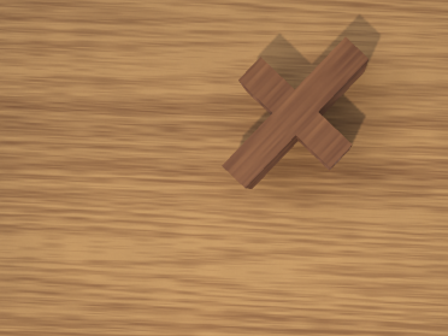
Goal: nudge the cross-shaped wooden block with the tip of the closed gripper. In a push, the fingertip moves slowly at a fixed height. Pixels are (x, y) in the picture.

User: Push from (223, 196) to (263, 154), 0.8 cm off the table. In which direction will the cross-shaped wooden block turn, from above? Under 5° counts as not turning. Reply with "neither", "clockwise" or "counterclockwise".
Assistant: neither
